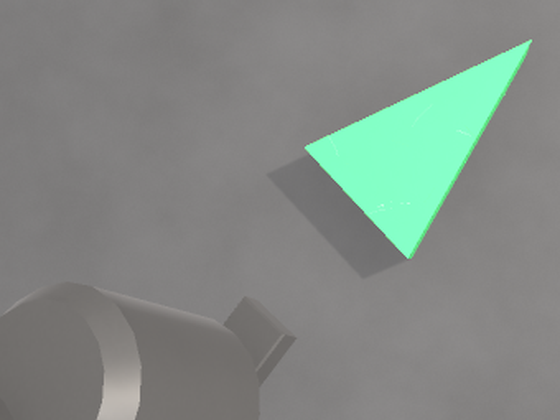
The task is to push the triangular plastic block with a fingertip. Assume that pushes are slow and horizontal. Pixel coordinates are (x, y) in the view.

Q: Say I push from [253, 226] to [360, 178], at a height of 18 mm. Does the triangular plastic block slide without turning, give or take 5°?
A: Yes
